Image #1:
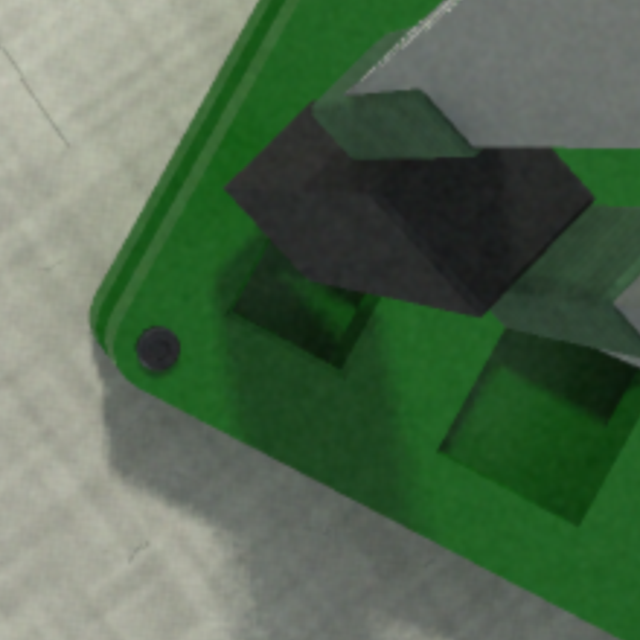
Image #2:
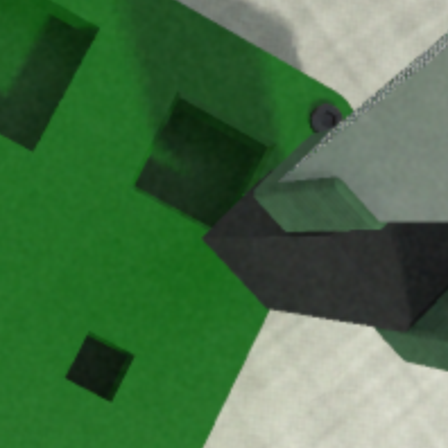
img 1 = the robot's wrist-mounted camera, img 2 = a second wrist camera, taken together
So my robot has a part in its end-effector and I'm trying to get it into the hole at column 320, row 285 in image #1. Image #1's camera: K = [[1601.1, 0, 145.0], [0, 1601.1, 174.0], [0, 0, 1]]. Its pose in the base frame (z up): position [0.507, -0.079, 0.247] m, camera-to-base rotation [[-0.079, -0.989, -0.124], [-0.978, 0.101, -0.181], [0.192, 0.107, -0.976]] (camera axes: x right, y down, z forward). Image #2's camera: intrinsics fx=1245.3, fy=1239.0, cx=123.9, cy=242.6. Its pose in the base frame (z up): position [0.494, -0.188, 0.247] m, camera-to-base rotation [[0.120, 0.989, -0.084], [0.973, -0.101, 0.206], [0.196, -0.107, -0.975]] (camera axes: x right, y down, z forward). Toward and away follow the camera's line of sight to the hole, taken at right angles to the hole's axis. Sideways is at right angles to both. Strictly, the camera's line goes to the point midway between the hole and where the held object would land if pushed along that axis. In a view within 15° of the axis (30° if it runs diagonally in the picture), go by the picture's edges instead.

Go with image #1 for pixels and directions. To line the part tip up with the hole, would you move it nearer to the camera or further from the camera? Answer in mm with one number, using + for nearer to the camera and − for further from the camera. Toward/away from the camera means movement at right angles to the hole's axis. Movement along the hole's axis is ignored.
-11.1
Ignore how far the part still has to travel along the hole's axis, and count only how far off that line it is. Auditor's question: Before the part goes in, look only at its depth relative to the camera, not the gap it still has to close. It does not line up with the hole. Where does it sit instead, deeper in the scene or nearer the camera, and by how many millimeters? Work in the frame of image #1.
Nearer the camera, 11.1 mm
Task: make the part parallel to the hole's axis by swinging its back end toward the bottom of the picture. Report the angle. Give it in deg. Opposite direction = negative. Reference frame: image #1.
+6
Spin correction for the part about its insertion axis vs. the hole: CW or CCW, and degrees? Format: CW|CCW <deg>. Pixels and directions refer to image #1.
CCW 18
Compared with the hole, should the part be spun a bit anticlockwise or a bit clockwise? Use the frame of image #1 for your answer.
anticlockwise
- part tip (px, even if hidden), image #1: (308, 190)
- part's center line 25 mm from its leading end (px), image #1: (382, 192)
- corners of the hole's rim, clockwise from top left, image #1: (297, 196), (406, 258), (342, 372), (233, 312)
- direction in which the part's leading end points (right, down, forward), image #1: [-0.19, 0.00, 0.98]
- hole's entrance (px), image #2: (203, 164)
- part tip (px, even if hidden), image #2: (266, 239)
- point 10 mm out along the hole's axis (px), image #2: (220, 153)
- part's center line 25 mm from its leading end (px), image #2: (327, 239)
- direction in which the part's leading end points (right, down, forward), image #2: [-0.19, 0.00, 0.98]
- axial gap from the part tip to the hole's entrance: 12.9 mm
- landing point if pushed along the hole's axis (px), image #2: (241, 248)
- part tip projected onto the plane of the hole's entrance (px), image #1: (277, 178)
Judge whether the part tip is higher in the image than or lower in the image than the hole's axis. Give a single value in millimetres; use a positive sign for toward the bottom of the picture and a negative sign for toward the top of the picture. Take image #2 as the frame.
+14.6
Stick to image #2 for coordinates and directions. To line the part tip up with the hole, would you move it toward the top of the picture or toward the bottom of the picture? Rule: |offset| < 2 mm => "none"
up
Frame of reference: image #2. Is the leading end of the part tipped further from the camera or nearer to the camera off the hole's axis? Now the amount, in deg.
3° further
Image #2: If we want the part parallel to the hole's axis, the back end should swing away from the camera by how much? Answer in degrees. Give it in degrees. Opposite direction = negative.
+3
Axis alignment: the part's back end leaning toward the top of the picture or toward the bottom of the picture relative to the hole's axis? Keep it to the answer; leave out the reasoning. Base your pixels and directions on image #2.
down
